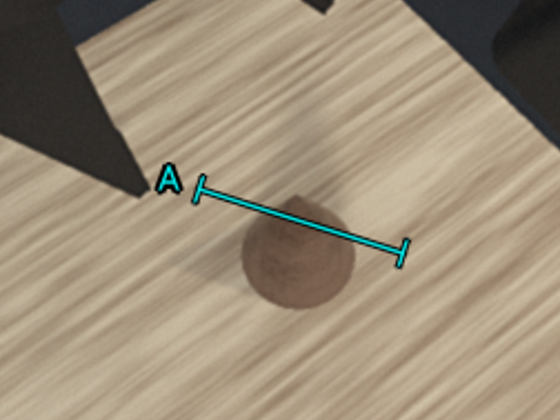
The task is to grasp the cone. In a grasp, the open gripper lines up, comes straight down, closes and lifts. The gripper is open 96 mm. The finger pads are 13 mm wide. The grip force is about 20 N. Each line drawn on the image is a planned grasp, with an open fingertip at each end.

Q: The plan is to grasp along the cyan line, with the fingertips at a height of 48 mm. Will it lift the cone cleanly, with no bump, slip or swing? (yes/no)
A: yes
